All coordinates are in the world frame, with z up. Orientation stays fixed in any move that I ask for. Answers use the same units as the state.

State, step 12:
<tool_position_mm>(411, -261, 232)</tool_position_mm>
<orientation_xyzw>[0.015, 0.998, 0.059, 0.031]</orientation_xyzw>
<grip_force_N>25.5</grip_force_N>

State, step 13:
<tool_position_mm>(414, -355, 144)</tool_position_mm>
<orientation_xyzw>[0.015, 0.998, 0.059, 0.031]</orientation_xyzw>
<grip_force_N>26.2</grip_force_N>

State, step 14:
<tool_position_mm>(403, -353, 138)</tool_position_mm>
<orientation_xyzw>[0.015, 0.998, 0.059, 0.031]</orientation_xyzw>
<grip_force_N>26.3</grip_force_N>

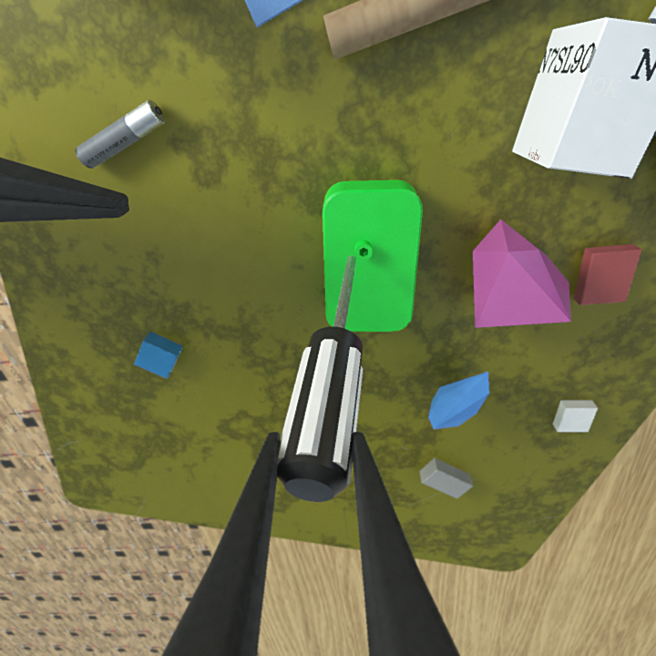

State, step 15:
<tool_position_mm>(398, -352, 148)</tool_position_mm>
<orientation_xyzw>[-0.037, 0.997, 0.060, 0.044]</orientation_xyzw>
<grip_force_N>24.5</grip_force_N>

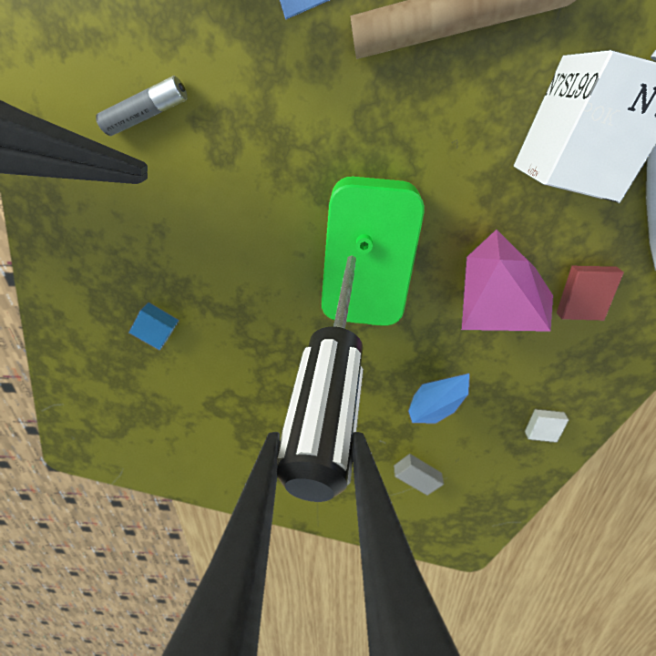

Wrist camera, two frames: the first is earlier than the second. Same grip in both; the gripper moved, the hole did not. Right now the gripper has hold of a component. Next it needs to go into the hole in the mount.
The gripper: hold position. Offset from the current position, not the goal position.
(0, 0, 0)
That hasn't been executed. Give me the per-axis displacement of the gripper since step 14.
(-5, 1, 10)
